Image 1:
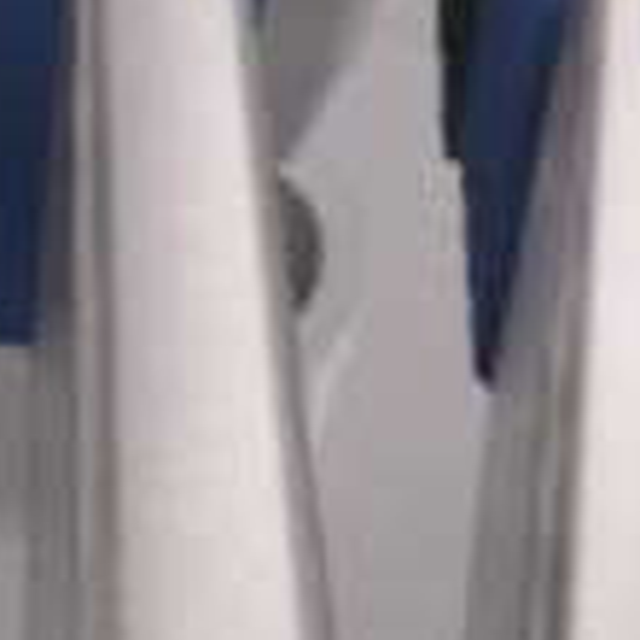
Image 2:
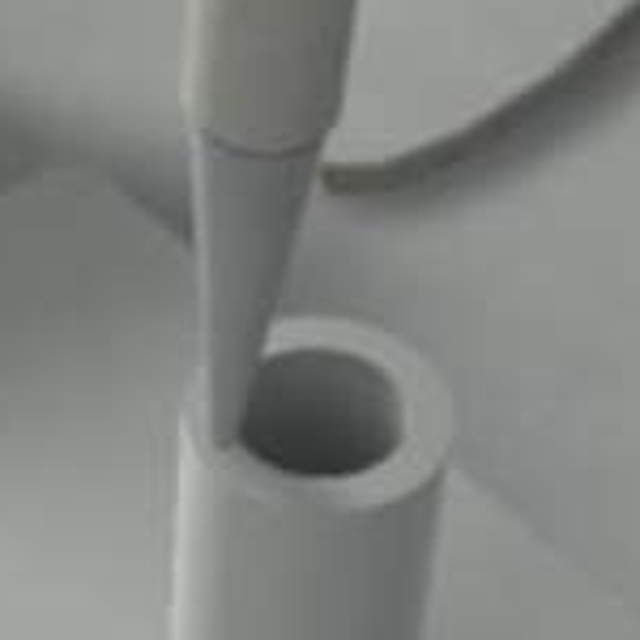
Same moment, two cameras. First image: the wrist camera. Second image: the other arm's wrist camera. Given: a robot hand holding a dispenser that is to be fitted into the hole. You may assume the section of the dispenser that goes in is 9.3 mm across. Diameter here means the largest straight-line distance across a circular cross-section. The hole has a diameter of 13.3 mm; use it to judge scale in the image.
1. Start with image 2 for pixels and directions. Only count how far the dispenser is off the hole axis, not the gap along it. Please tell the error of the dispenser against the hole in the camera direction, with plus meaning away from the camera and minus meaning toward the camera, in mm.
-4 mm
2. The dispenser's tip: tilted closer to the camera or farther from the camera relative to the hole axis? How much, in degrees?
closer, 2 deg
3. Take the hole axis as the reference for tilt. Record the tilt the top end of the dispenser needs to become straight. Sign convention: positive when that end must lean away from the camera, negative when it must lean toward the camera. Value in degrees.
-2°
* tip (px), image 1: (283, 151)
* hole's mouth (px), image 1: (235, 250)
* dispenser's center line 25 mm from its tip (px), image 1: (313, 17)
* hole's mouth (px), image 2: (318, 412)
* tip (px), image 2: (222, 442)
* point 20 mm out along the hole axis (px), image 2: (337, 207)
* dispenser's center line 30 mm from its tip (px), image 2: (260, 111)
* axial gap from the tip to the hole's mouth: 1 mm
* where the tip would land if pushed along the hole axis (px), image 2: (222, 447)
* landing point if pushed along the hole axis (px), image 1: (282, 154)
